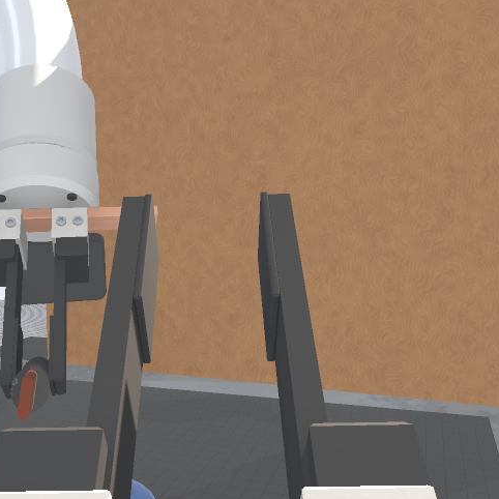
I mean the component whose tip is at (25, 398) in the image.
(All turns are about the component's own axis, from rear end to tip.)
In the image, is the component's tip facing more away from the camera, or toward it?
toward
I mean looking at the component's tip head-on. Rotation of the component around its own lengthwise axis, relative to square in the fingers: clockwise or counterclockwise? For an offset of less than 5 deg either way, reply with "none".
clockwise
